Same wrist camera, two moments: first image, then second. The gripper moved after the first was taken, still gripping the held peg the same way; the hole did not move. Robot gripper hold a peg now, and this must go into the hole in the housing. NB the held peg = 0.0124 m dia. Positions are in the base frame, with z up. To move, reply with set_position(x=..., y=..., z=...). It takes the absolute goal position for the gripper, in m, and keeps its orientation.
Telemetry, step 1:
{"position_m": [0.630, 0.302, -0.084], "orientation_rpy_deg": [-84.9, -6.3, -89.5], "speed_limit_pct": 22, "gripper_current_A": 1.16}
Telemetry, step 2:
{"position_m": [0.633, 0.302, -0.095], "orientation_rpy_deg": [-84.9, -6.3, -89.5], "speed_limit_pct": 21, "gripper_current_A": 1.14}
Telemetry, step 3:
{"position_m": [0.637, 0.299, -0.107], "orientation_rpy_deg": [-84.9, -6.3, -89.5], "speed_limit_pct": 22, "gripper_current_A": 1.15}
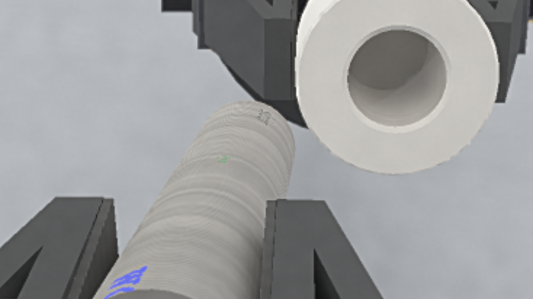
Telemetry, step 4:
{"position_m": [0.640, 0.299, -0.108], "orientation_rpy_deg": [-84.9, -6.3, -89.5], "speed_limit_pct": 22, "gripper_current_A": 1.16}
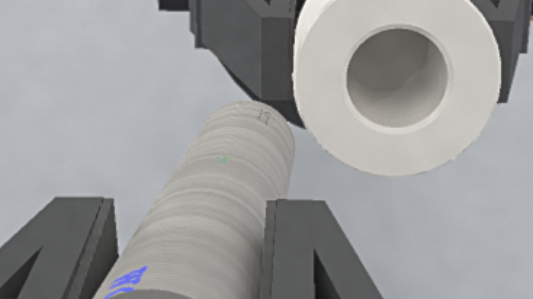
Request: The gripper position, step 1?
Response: [0.630, 0.302, -0.084]
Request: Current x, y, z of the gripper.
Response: [0.640, 0.299, -0.108]
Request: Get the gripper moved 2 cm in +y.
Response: set_position(x=0.640, y=0.319, z=-0.108)
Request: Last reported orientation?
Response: [-84.9, -6.3, -89.5]
